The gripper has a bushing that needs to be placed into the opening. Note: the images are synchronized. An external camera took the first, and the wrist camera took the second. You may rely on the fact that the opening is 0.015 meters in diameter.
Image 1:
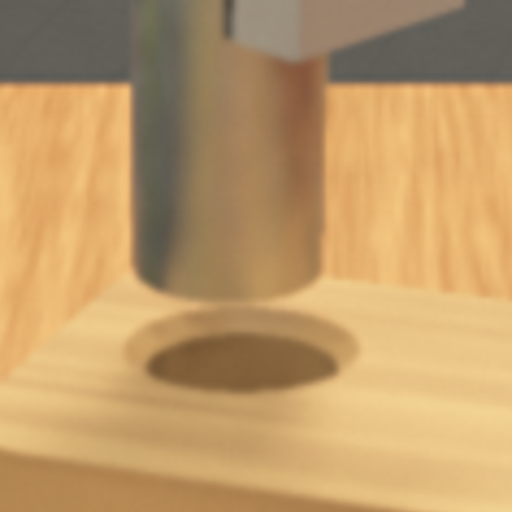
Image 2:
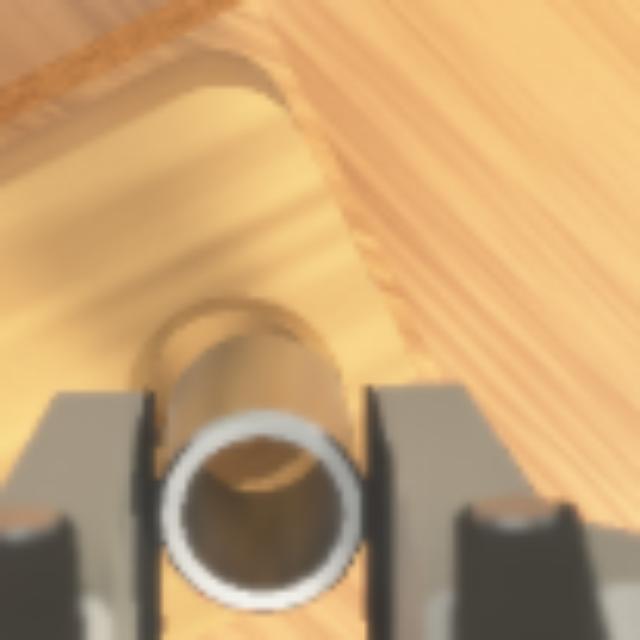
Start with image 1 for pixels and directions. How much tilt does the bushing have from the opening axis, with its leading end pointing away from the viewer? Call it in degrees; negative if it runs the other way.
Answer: 3
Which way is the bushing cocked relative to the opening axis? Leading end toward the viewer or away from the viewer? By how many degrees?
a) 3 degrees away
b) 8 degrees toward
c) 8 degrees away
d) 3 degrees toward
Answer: a
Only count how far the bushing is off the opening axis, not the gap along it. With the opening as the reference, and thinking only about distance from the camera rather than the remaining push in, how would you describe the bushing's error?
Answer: Further from the camera than the target
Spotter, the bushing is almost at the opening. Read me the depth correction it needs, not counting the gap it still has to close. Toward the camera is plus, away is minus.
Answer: +1 mm
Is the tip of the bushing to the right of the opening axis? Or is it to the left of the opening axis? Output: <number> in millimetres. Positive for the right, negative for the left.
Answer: -1
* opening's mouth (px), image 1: (241, 348)
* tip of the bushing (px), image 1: (227, 266)
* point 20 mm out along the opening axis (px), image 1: (241, 100)
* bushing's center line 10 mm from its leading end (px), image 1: (228, 144)
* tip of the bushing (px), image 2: (258, 422)
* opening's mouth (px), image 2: (235, 403)
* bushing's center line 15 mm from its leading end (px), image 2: (260, 470)
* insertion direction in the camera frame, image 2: [-0.04, -0.27, 0.96]
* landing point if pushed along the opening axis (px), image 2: (255, 403)
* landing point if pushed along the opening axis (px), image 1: (227, 342)
